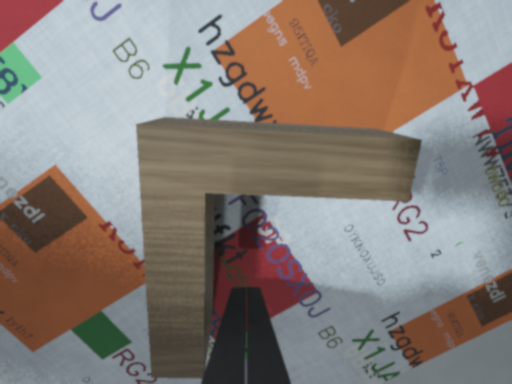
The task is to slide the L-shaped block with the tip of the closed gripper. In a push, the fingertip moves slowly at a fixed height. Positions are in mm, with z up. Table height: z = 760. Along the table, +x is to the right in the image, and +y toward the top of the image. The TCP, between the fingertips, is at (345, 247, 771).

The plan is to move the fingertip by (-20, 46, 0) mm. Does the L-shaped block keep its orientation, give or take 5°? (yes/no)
no

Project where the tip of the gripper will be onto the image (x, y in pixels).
(191, 186)

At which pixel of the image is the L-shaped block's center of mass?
(229, 212)

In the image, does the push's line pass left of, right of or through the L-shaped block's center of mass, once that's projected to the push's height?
Left of it

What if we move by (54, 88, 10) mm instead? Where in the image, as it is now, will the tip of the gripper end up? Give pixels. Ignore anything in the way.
(420, 65)

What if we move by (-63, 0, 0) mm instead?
(94, 295)
